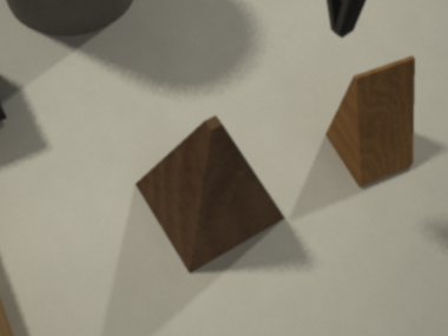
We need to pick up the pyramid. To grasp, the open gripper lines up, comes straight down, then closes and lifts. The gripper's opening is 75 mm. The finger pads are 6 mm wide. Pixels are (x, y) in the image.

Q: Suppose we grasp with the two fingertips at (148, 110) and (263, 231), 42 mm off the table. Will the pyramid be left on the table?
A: No
